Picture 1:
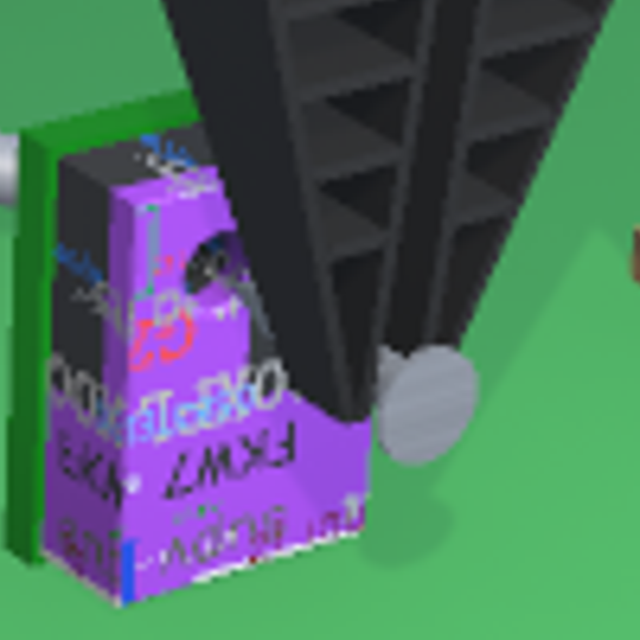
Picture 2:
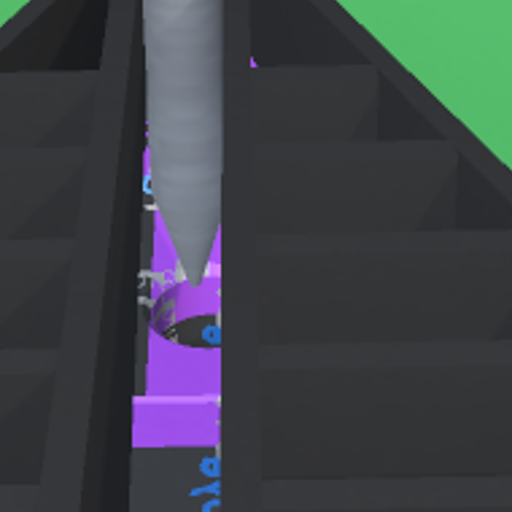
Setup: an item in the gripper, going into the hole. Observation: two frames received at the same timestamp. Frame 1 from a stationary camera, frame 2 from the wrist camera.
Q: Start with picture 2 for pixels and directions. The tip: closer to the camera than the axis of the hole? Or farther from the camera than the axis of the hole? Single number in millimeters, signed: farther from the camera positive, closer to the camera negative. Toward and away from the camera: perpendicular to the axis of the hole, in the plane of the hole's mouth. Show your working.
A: Picture 2: tip at (195, 283), hole at (209, 304)
Picture 1: tip at (234, 284), hole at (219, 273)
Let g be the gap along the axis, d the offset away from picture 2's camera, and s the offset to the right in picture 2
s ≈ -1.0 mm
In picture 2 it looks 1.6 mm out along the axis: 0.78 g + 0.62 d = 1.6
In picture 1 it looks 0.1 mm across the axis (down is positive): 0.77 d + 0.64 s = 0.1
Solving: g = 1.3 mm, d = 1.0 mm
So: +1.0

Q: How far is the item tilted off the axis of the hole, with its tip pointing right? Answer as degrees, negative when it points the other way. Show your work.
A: Tip at (195, 283)
20 mm back along its center line: (185, 48)
If it were straight, that would be at (185, 48)
The difference has a component of 0.0 px right
At about 14.85 px/mm, that's 0.0 / 14.85 = 0.0 mm
Its tail end leans asin(0.0 / 20) = 0° that way
So: 0

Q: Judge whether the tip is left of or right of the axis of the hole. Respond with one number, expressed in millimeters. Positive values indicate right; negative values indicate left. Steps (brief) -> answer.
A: Tip at (195, 283), hole at (209, 304)
Gap along the axis ≈ 1.2 mm
Pushed straight in, it lands at (195, 296)
Its miss has a component of 13.8 px left
Scale that way ≈ 13.69 px/mm
Offset = 13.8 / 13.69 = 1.0 mm
So: -1.0
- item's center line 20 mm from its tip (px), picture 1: (352, 359)
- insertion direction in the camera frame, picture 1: [-0.63, -0.44, 0.64]
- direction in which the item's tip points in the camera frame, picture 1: [-0.63, -0.44, 0.64]
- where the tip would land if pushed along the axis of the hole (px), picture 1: (227, 279)

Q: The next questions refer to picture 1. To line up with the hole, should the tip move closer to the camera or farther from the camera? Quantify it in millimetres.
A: 1.4 mm closer
